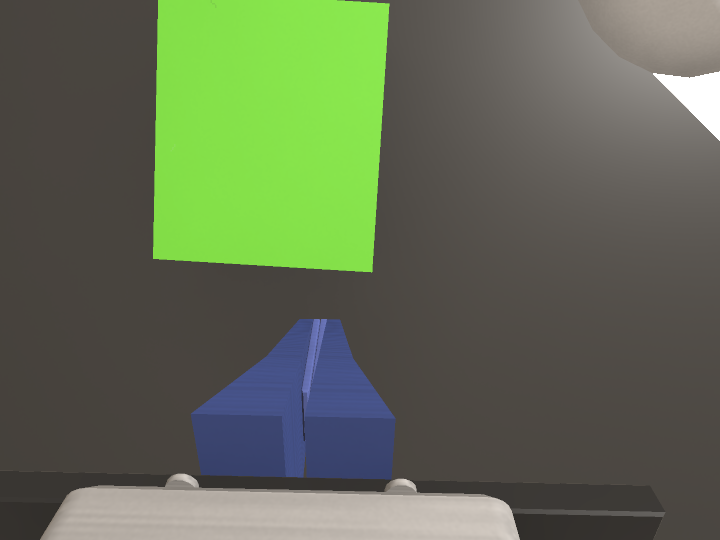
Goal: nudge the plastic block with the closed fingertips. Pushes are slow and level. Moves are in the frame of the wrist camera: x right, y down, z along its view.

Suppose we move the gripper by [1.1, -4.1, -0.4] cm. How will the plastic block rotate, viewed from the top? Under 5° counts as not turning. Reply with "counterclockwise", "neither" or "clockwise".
counterclockwise

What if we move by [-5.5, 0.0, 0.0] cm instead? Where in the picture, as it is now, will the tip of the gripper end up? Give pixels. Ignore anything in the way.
[110, 341]

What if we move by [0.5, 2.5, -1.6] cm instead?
[337, 459]
